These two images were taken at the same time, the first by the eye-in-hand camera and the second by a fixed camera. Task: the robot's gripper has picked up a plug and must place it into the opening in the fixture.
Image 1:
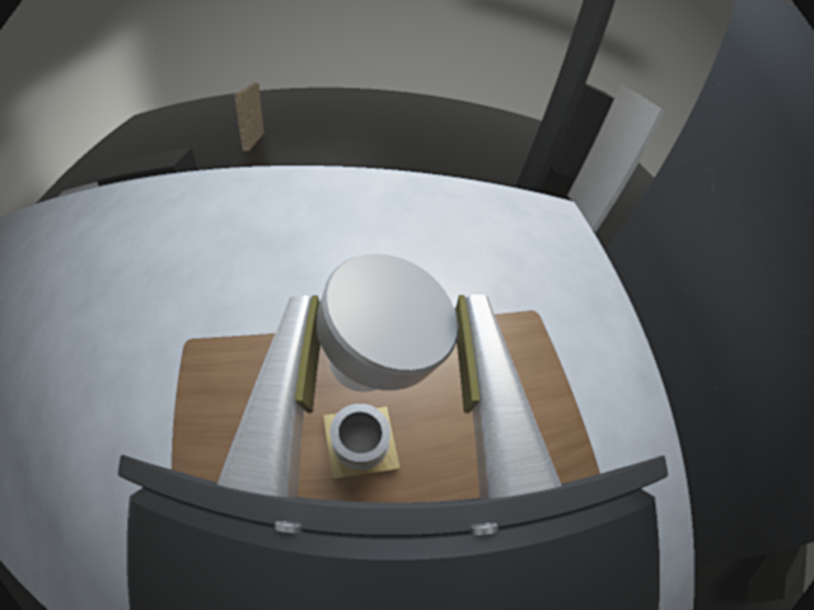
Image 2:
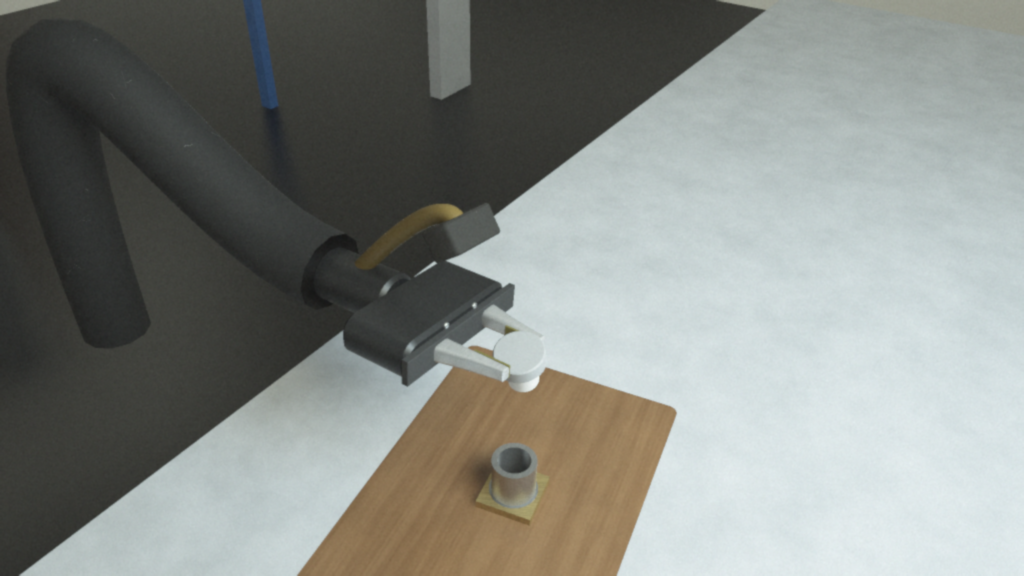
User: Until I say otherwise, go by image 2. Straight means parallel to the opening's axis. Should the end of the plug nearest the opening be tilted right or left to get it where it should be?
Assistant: left

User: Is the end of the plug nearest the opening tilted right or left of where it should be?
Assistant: right

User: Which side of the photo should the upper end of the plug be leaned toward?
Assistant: The right.

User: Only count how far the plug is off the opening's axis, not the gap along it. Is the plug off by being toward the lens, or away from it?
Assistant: Toward the lens, 3.0 mm.

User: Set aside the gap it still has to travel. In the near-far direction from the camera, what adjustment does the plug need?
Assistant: Move it farther from the camera.

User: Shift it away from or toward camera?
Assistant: Away

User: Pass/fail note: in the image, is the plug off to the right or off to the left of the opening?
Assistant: Off to the right

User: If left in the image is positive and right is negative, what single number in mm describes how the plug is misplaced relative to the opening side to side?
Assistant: -4.3 mm

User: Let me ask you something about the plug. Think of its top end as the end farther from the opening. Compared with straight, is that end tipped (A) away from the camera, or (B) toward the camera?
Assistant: B
